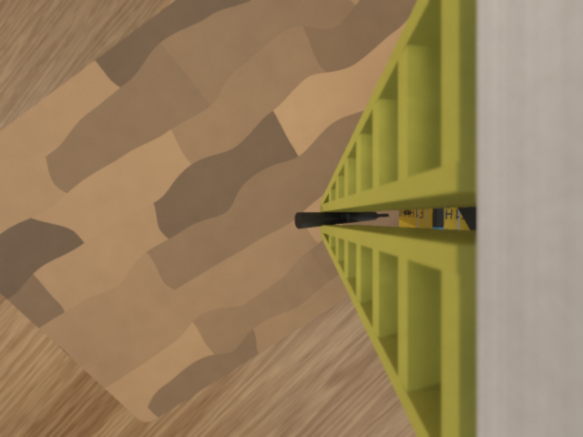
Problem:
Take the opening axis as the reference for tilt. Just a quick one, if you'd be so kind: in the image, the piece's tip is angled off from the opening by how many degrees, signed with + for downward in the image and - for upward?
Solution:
-3°
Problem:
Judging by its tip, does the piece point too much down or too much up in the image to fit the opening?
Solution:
up
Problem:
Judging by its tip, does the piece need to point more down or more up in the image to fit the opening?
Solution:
down
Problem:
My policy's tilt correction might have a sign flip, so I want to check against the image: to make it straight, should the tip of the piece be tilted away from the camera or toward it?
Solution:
The tip should be tilted toward the camera.
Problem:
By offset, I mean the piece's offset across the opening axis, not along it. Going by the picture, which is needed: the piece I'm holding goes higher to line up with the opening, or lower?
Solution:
higher
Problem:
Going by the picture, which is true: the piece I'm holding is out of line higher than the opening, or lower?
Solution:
lower
